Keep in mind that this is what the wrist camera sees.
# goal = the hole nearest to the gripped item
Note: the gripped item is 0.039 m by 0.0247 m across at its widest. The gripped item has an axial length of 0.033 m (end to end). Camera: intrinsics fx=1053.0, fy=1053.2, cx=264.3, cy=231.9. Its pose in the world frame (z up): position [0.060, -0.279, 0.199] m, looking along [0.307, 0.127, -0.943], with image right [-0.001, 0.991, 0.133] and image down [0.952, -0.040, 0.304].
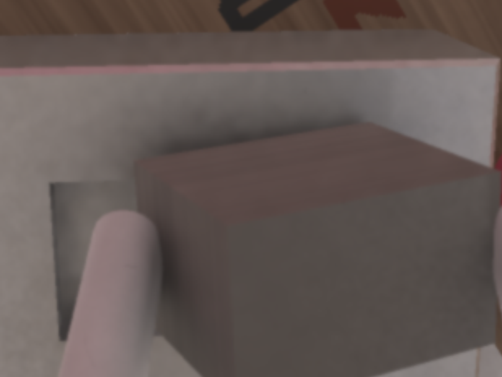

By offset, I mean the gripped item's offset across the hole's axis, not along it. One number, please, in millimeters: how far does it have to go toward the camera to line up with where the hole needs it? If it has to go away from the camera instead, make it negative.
-5.2 mm

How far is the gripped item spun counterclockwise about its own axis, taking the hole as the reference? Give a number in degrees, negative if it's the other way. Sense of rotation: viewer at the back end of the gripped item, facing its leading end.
3

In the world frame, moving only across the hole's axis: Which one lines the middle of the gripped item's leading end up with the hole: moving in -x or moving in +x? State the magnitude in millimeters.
+x, 8.5 mm

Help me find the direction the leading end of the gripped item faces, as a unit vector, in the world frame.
[-0.01, -0.32, -0.95]

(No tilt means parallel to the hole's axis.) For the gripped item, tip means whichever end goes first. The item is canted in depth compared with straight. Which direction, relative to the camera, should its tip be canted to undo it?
Away from the camera

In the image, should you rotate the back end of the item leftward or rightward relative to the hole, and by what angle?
Leftward, 18°

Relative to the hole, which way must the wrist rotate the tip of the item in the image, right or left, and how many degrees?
Right, 18 degrees

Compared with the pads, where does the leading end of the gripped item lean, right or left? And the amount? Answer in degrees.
Left, 28°
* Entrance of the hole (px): (184, 258)
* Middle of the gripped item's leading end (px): (260, 218)
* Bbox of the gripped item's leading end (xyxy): [133, 121, 370, 319]
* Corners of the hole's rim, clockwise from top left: (49, 182), (311, 173), (308, 328), (59, 341)
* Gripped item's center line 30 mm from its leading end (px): (362, 283)
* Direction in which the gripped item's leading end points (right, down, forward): [-0.44, -0.29, 0.85]
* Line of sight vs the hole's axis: 19°
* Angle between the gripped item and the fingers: 34°
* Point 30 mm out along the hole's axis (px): (197, 332)
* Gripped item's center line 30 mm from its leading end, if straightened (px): (291, 288)
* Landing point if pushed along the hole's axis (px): (254, 204)
